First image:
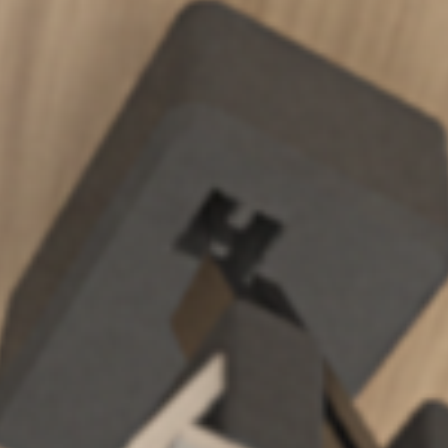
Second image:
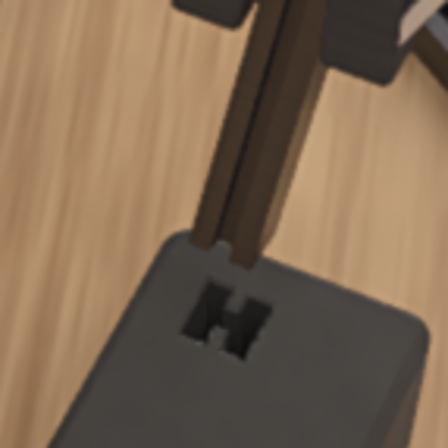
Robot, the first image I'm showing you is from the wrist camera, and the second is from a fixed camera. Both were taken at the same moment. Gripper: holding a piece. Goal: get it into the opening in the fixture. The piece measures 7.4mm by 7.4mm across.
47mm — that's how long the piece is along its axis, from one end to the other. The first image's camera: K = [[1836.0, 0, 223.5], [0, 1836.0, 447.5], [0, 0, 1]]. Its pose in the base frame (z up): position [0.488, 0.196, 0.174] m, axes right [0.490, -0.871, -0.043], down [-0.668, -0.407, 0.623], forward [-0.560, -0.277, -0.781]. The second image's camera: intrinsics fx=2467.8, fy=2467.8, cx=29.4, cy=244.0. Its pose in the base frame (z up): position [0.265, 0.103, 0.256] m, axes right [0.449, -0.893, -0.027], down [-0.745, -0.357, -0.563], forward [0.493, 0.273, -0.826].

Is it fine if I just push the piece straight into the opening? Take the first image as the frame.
No. Tilt the piece's rear end 11 degrees left and 15 degrees away from the camera, pivoting on its tip. Shift the piece 1.5 mm away from the camera. Then guide it straight in.
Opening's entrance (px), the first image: (228, 238)
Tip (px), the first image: (223, 301)
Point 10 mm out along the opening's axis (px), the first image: (223, 296)
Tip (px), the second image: (231, 240)
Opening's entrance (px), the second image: (226, 318)
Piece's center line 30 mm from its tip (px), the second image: (300, 14)
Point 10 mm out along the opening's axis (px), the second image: (230, 268)
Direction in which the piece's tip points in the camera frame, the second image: [-0.18, 0.75, 0.64]
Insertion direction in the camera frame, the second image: [0.03, 0.56, 0.83]
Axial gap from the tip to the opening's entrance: 13.1 mm
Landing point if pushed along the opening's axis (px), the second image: (226, 306)
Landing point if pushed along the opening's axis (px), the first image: (229, 224)
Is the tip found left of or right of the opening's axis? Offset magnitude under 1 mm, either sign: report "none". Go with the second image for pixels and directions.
none
